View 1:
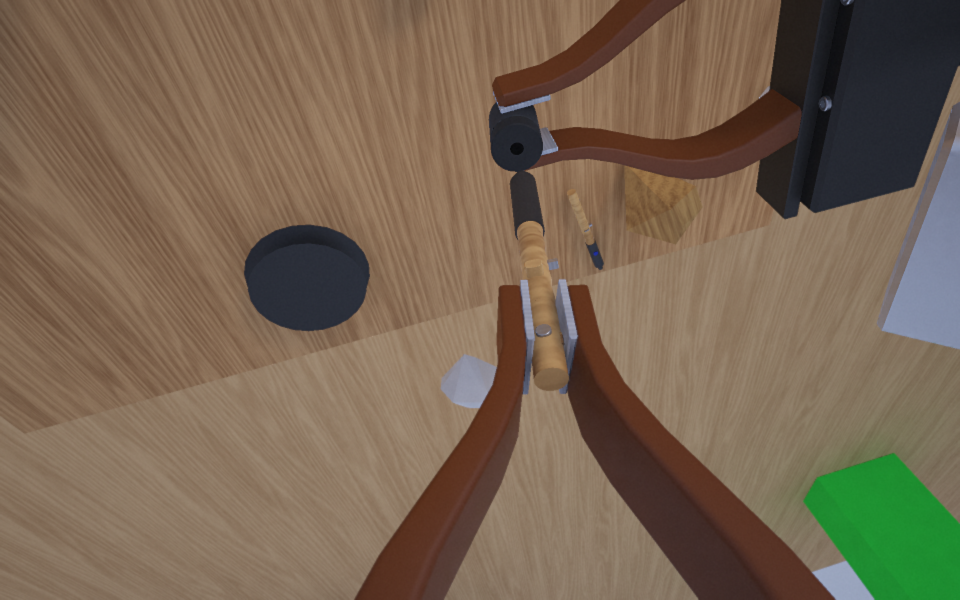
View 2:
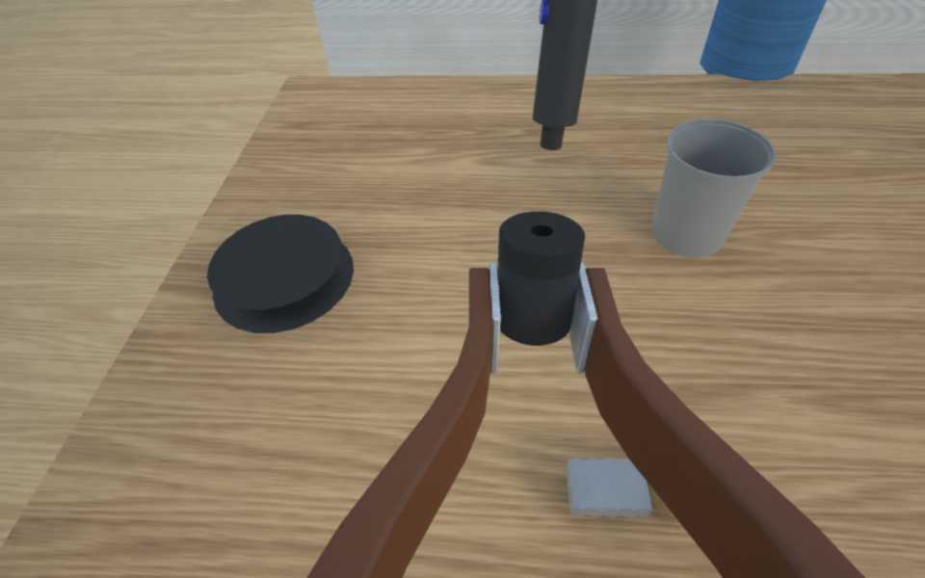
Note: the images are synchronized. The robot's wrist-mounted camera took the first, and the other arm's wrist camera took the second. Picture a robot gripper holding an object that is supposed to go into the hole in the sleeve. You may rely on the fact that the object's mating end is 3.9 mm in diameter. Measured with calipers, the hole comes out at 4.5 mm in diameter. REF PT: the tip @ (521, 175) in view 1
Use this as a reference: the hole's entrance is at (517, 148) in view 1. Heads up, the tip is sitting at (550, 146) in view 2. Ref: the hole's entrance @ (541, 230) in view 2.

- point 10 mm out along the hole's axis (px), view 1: (519, 163)
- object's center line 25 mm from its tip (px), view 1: (528, 219)
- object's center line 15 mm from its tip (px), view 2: (563, 57)
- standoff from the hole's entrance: 17.7 mm
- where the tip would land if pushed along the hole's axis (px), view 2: (542, 231)
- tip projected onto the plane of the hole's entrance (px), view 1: (517, 148)
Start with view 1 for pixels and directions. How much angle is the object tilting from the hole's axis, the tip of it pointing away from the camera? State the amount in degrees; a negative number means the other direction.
2
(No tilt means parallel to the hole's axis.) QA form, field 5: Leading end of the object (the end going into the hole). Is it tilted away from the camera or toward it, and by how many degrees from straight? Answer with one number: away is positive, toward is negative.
2°
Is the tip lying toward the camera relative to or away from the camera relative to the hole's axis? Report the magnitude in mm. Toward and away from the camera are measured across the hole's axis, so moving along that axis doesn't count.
0.0 mm
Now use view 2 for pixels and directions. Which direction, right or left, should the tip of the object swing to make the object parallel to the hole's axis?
right
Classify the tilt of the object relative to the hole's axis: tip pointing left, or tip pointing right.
left
